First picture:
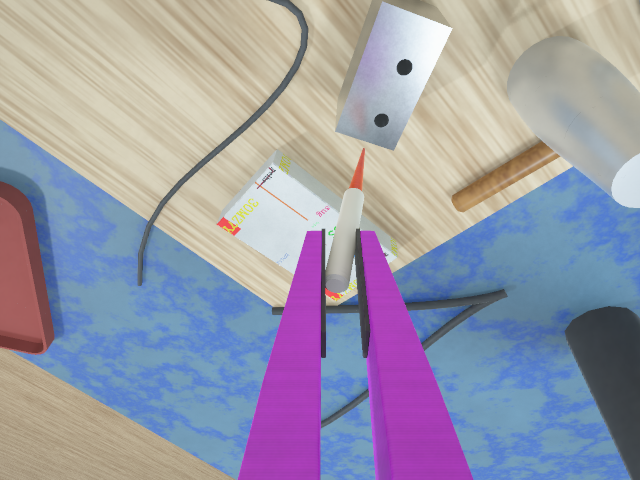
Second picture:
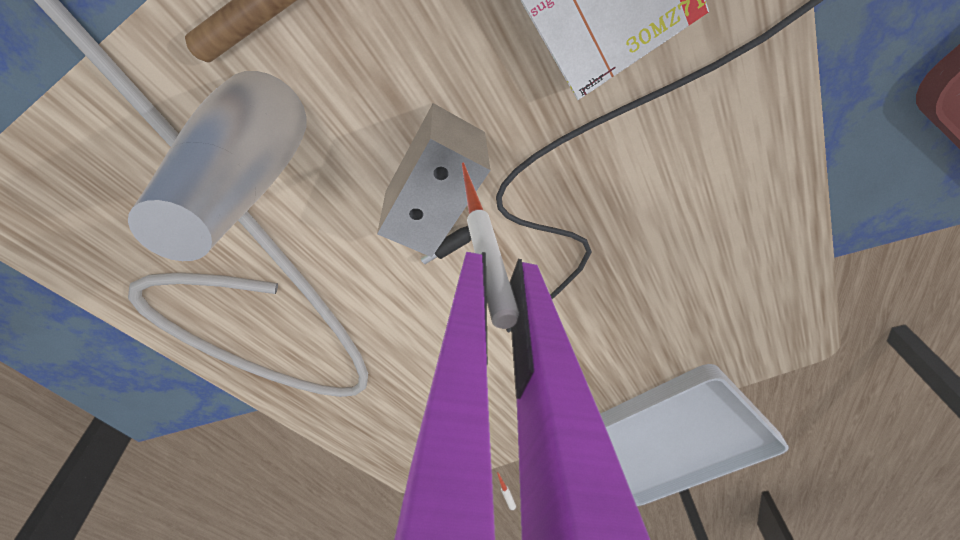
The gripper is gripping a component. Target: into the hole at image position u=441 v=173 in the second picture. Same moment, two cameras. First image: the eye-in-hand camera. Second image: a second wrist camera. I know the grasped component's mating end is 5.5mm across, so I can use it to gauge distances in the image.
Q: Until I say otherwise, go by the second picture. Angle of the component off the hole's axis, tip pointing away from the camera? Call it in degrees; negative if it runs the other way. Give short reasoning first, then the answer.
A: If it were straight, the component would be seen about 28° from end-on
It's seen about 30° from end-on
Its tail end leans 30 - 28 = 2° away from the camera, so its tip points toward the camera
=> -2

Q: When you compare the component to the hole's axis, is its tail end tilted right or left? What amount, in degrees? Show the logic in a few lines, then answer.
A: Tip at (463, 163)
50 mm back along its center line: (484, 241)
If it were straight, that would be at (466, 239)
The difference has a component of 17.7 px right
At about 3.16 px/mm, that's 17.7 / 3.16 = 5.6 mm
Its tail end leans asin(5.6 / 50) = 6° that way, so its tip points left
=> Right, 6 deg

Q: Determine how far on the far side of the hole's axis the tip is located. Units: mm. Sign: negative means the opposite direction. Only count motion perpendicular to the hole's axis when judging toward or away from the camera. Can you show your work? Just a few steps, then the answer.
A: The second picture: tip at (463, 163), hole at (441, 173)
The first picture: tip at (363, 149), hole at (381, 120)
Let g be the gap along the axis, d the offset away from the second picture's camera, and s the offset to the right in the second picture
s ≈ 9.0 mm
In the second picture it looks -4.1 mm out along the axis: 0.48 g + 0.88 d - 0.04 s = -4.1
In the first picture it looks 10.7 mm out along the axis: 0.41 g - 0.91 d = 10.7
Solving: g = 7.5 mm, d = -8.4 mm
=> -8.4
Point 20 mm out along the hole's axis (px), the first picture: (384, 141)
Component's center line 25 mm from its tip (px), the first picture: (357, 178)
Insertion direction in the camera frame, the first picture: [0.05, -0.64, 0.77]
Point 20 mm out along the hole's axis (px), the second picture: (440, 198)
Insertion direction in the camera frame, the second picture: [-0.05, -0.65, 0.76]
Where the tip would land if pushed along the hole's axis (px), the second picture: (462, 155)
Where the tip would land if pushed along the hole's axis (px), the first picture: (363, 141)
